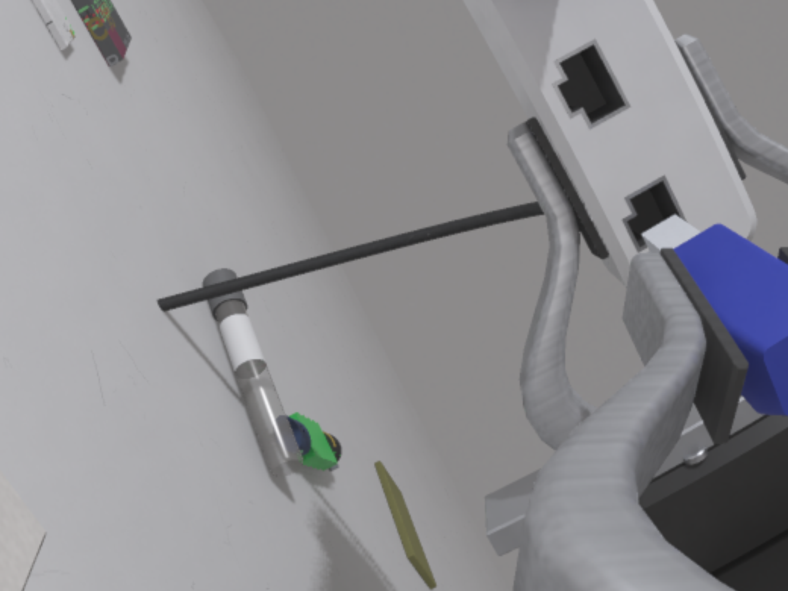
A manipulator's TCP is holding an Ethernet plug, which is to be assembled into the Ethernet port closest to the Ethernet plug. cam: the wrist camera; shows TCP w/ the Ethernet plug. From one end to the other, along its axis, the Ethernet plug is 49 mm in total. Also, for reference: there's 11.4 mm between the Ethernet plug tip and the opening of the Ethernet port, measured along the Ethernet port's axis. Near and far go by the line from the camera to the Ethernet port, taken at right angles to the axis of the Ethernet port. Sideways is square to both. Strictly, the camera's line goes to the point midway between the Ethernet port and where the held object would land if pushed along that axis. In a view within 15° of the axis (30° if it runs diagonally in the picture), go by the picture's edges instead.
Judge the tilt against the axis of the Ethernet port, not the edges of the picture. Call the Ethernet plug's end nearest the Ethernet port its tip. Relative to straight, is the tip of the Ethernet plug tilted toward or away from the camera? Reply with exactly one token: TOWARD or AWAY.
TOWARD
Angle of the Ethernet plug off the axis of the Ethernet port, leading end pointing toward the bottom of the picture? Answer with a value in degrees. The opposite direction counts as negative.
-3
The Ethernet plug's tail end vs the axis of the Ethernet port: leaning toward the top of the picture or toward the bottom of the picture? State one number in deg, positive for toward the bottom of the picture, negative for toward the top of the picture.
+3
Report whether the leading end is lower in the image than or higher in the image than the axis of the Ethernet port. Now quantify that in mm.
4.1 mm lower
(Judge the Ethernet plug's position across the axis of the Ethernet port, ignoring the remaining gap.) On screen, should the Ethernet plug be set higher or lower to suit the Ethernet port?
higher
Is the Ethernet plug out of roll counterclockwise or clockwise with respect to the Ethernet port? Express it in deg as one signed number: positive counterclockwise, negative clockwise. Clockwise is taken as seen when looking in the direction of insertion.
+1
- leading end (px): (671, 253)
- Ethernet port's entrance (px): (660, 219)
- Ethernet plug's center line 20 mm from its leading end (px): (715, 289)
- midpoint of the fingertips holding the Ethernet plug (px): (720, 281)
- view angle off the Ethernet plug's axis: 25°
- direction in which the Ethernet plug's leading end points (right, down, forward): [0.01, -0.22, 0.98]
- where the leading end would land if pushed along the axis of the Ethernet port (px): (652, 240)
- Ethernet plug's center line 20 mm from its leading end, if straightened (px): (712, 279)
